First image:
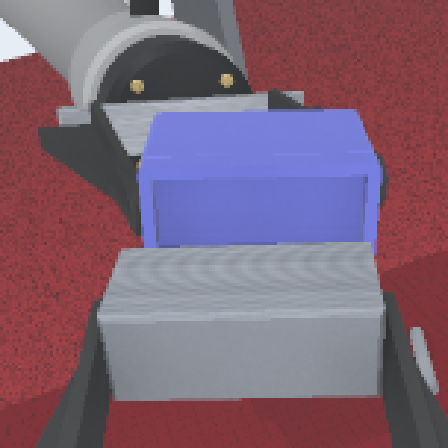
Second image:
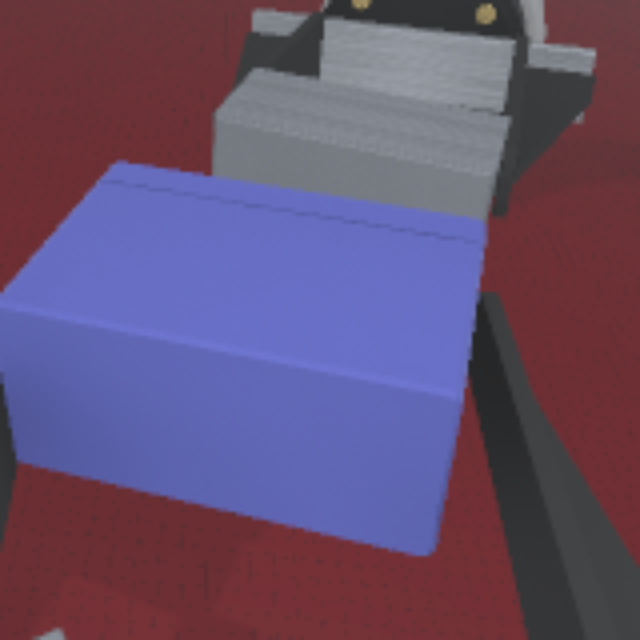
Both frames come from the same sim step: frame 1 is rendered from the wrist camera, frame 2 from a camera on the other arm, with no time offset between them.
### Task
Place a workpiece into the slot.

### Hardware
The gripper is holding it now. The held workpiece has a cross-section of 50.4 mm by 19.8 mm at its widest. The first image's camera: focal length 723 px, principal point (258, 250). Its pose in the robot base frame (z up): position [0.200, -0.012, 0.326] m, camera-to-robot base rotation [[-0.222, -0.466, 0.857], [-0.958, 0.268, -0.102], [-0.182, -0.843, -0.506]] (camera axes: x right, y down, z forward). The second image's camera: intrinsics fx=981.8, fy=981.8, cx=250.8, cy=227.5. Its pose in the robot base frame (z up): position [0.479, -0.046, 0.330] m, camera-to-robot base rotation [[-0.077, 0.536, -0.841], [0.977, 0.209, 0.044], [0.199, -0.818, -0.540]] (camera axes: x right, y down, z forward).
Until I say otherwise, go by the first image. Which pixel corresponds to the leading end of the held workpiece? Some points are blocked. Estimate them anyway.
(248, 283)
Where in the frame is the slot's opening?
(260, 216)
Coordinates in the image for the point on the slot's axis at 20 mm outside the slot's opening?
(263, 258)
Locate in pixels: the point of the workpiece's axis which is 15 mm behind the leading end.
(245, 326)
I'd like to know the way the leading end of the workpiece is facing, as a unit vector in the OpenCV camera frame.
[0.02, -0.51, 0.86]
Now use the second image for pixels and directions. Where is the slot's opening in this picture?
(287, 264)
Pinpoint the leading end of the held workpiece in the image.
(342, 192)
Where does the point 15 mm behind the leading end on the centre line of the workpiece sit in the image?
(361, 157)
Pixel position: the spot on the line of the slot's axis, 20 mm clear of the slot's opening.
(314, 203)
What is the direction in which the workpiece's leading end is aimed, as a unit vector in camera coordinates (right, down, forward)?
[-0.32, 0.48, -0.82]
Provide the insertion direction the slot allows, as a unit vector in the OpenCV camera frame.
[-0.27, 0.50, -0.83]
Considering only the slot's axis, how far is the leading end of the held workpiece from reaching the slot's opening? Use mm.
27.8 mm
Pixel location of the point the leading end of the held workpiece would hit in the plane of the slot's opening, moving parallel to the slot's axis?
(308, 276)
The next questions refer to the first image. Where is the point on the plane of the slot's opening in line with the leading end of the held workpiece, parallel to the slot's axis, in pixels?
(246, 221)
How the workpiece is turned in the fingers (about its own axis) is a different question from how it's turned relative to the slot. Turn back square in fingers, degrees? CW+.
+2°
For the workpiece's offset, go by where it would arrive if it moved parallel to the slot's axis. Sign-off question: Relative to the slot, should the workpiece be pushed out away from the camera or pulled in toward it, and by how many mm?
In toward the camera, 1.3 mm
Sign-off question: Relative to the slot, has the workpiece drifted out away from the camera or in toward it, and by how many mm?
Out away from the camera, 1.3 mm
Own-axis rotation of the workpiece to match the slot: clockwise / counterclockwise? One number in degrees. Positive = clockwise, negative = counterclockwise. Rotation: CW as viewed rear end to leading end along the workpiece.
2
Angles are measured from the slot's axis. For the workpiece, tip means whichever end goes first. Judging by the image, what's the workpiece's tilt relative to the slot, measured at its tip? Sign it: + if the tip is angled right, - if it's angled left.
3°
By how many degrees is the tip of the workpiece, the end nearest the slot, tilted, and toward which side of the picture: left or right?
3° to the right
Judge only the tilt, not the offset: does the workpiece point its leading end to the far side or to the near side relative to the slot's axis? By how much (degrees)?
Near side, 1°
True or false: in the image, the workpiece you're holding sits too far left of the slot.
True
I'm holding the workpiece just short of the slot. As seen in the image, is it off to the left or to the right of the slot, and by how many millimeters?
To the left, 3.5 mm
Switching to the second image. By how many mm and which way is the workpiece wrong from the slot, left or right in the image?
3.7 mm right
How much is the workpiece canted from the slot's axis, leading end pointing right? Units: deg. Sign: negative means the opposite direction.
-3
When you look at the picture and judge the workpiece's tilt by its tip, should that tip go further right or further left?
The tip should go further right.
